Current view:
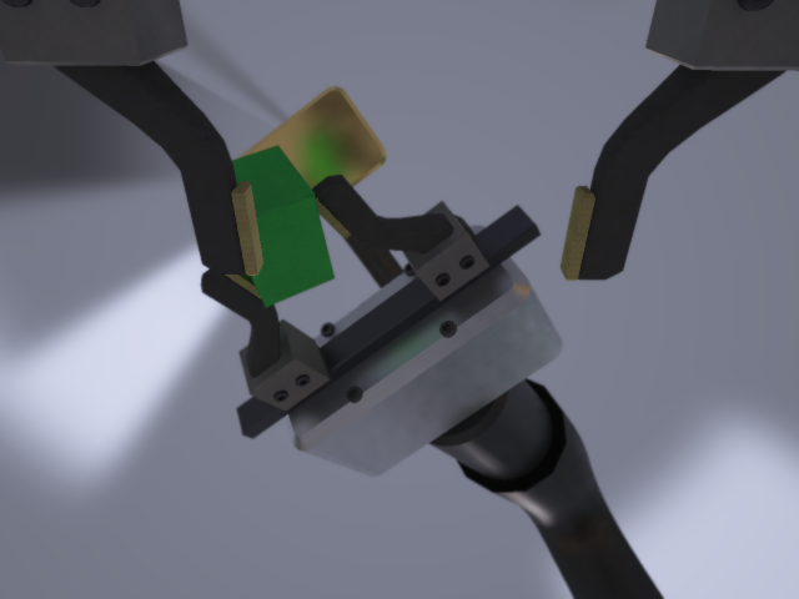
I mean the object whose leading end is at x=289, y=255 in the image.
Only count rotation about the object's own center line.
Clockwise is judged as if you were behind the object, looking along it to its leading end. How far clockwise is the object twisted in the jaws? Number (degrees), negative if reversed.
-25
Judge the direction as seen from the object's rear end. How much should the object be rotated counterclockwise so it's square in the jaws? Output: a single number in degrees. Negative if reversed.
-25
